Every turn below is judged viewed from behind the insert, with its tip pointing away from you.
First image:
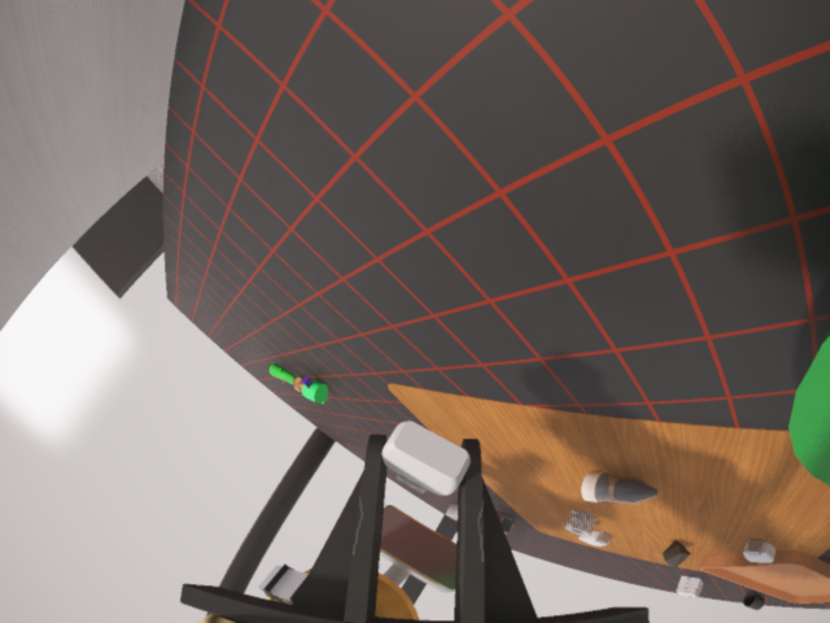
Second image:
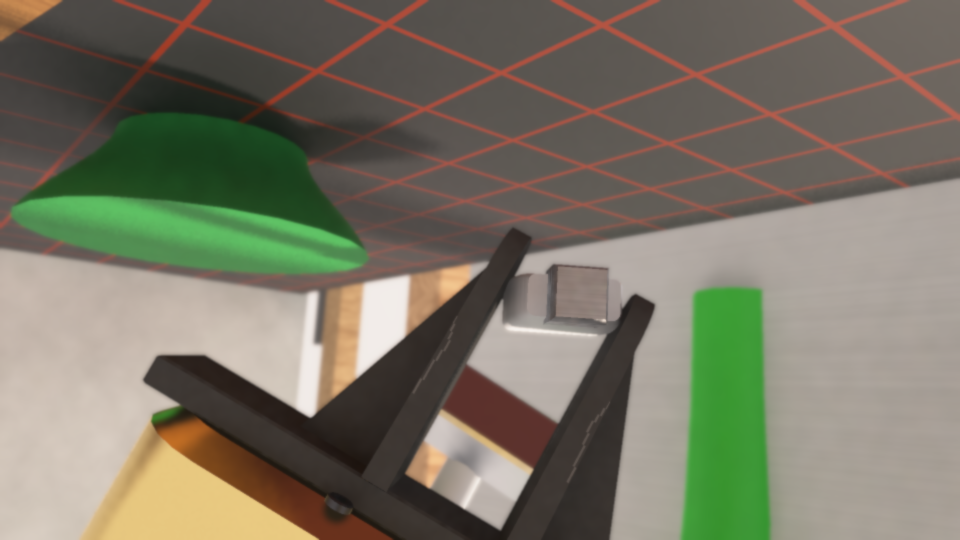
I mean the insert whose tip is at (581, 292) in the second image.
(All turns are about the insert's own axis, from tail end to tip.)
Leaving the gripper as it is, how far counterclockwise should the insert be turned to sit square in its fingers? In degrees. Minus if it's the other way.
26.0

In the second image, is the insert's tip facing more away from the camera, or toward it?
toward
